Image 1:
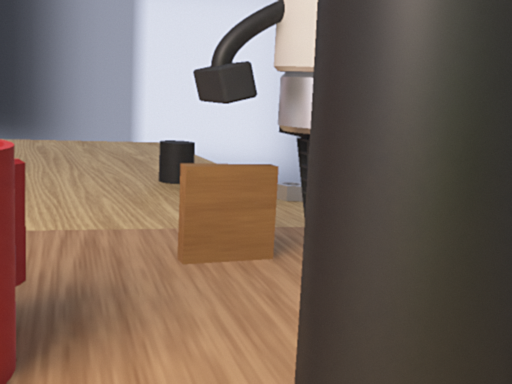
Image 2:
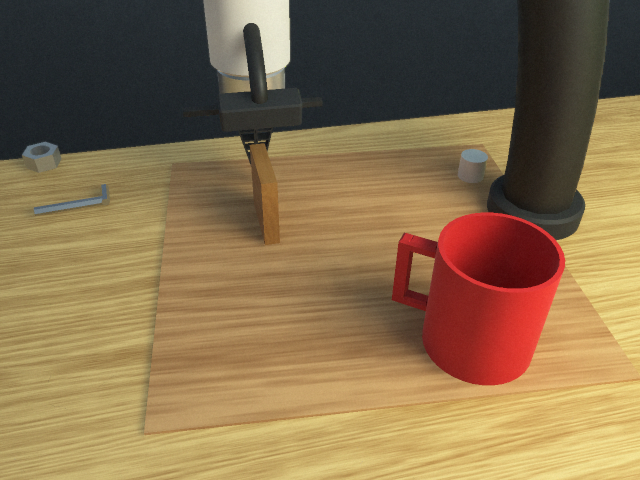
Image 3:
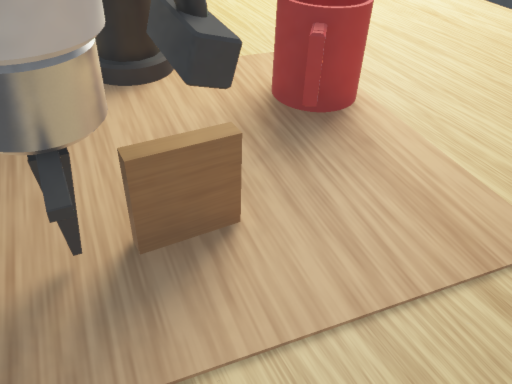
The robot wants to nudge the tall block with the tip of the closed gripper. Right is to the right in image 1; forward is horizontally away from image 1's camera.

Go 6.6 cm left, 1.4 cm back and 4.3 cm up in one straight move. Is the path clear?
No.
